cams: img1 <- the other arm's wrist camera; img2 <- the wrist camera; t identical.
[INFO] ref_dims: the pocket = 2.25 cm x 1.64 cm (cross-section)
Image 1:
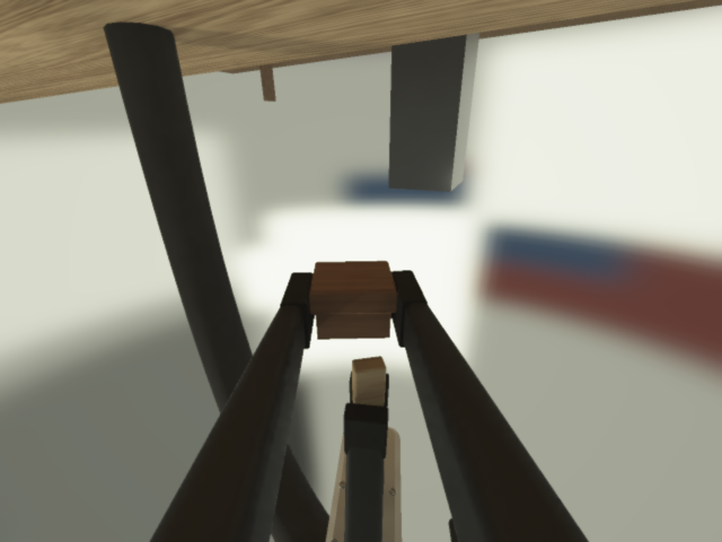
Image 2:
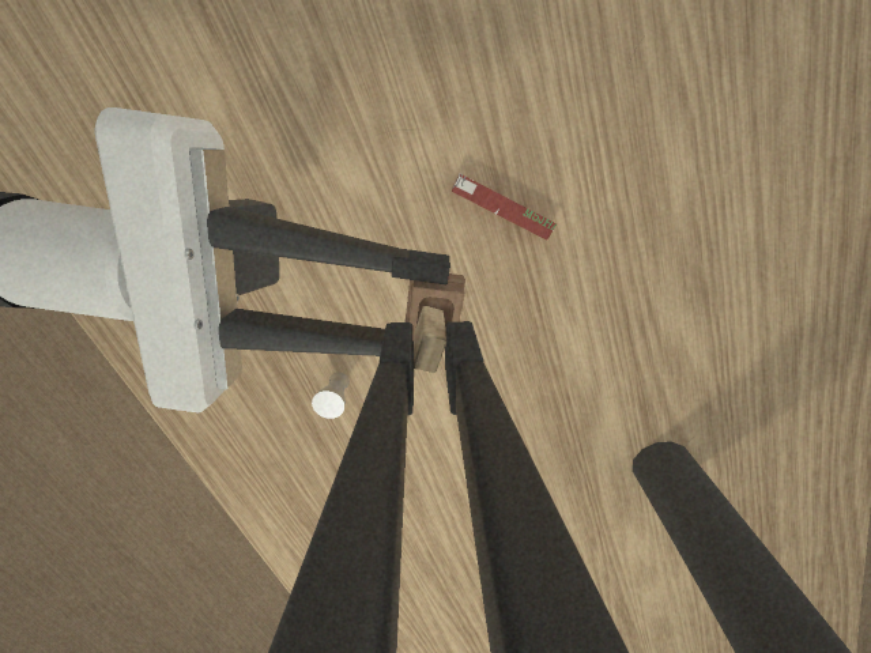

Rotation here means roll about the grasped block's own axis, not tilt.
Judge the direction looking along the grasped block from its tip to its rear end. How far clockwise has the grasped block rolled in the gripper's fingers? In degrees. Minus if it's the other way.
-17
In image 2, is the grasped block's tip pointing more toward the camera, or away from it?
Away
